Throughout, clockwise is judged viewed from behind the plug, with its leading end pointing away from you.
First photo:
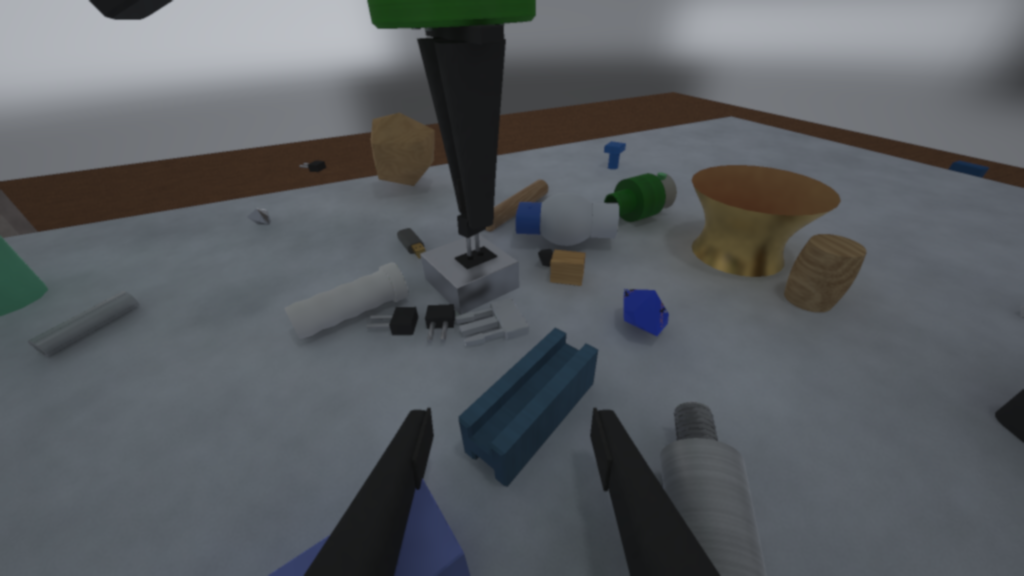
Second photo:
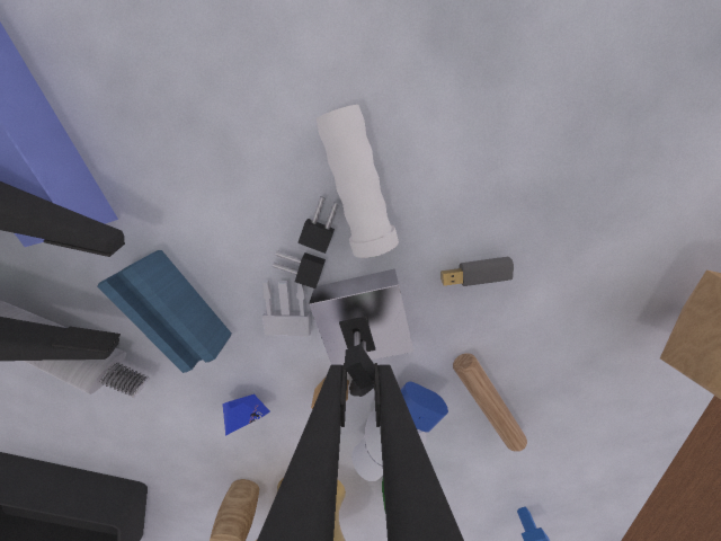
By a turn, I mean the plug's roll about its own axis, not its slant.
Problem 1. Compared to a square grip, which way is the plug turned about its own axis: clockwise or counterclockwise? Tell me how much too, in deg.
28.3 deg counterclockwise
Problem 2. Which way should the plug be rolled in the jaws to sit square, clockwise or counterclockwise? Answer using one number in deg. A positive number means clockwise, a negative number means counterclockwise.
28.3
